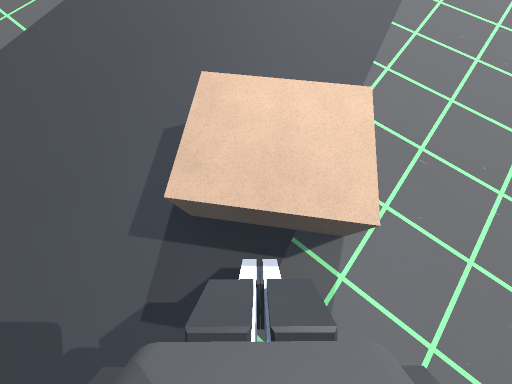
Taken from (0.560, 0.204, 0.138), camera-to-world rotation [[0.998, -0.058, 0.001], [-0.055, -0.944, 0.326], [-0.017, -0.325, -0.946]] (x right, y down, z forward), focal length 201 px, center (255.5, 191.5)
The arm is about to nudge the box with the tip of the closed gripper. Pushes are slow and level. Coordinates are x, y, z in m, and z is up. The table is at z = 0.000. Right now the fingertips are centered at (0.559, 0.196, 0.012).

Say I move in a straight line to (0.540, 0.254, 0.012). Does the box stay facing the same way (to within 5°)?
No
